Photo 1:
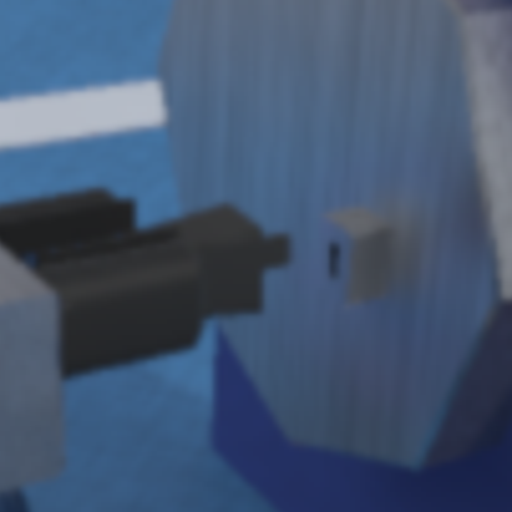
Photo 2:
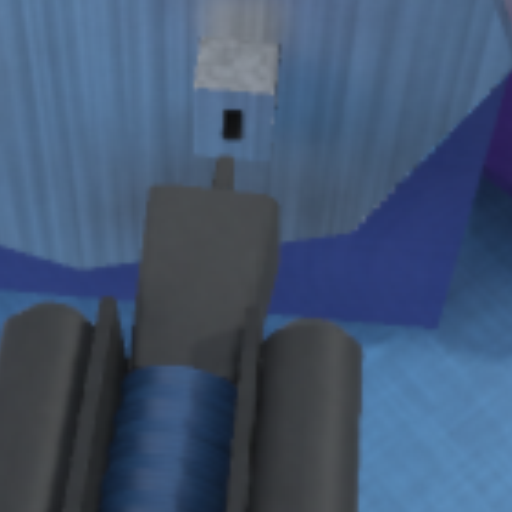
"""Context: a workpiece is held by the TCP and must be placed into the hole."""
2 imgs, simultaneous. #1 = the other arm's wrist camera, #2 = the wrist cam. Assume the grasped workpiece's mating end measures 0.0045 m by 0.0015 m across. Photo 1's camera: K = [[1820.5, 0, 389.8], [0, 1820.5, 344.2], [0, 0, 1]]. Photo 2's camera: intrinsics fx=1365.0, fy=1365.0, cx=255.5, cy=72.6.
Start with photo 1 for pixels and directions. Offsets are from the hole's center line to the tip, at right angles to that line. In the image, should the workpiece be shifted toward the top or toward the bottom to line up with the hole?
Toward the bottom

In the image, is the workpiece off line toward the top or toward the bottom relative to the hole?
Toward the top

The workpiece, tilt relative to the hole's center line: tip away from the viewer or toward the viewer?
Toward

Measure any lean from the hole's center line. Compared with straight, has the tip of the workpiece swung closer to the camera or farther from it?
closer

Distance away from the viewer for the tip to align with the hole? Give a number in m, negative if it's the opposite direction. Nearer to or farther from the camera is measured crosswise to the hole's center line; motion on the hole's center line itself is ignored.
0.0016

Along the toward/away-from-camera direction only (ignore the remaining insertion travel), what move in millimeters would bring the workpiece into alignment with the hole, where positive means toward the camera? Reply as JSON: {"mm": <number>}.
{"mm": -1.6}
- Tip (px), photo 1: (287, 248)
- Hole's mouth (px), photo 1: (333, 260)
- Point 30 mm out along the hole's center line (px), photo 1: (132, 302)
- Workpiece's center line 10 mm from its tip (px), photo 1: (219, 262)
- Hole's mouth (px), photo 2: (232, 125)
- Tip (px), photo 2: (226, 168)
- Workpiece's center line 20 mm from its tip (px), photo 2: (190, 365)
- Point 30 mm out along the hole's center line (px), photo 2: (199, 410)
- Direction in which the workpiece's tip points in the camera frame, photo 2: [0.14, -0.77, 0.62]
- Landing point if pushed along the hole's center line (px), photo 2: (233, 105)
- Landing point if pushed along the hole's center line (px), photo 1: (335, 238)

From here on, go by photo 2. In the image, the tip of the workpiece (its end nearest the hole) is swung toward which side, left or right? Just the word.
right

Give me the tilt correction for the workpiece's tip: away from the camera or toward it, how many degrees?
Away from the camera, 2°
